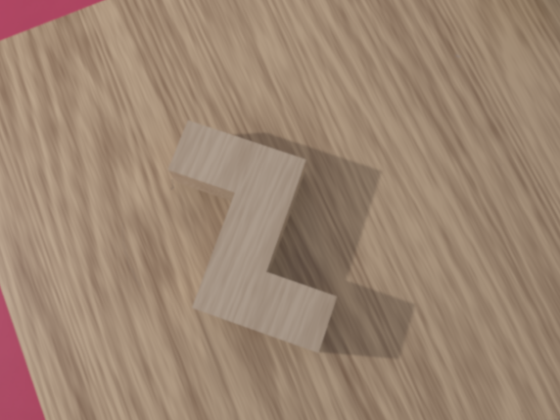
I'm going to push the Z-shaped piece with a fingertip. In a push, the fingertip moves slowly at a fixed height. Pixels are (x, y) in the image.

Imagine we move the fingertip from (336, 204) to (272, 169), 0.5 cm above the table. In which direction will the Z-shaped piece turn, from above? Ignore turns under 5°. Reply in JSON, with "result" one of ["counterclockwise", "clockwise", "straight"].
{"result": "counterclockwise"}
